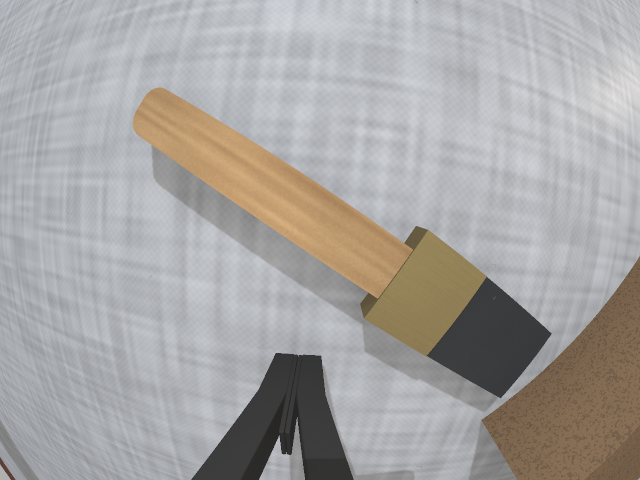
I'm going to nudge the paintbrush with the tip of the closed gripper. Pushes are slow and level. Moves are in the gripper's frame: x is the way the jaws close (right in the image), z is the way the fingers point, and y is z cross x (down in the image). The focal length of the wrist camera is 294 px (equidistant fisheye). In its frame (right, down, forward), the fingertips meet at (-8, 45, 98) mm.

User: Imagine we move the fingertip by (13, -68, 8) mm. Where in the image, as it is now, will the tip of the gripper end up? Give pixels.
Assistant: (342, 168)

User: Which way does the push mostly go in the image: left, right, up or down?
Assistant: up

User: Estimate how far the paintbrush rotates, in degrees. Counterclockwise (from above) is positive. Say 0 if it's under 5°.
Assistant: -22

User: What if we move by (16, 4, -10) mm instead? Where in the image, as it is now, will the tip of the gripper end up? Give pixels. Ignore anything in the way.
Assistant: (342, 393)

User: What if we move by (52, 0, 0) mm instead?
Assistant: (439, 365)
